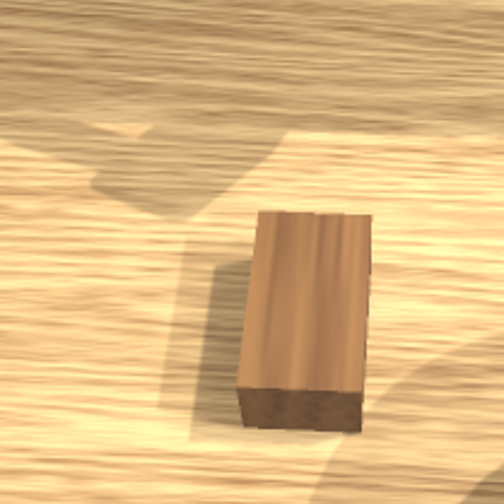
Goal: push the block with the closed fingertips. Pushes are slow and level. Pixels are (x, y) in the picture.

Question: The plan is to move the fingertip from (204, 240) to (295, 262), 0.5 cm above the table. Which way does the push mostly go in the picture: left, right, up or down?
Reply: right

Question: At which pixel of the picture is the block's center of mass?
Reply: (309, 319)

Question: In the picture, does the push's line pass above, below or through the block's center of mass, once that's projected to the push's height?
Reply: Above it

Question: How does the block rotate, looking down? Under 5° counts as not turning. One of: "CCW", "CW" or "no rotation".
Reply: CW
